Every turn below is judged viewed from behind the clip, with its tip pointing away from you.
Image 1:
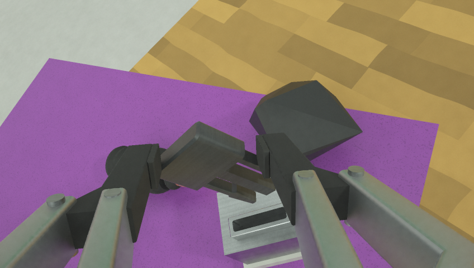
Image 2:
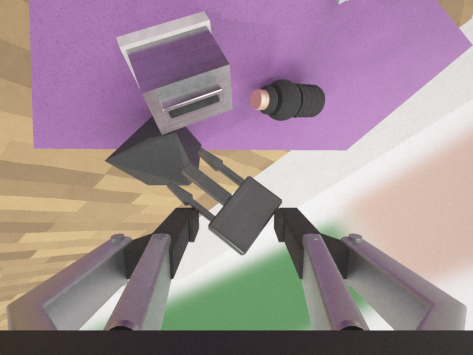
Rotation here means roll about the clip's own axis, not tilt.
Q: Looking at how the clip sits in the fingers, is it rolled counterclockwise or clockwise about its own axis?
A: Clockwise
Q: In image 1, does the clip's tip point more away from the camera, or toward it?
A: Away
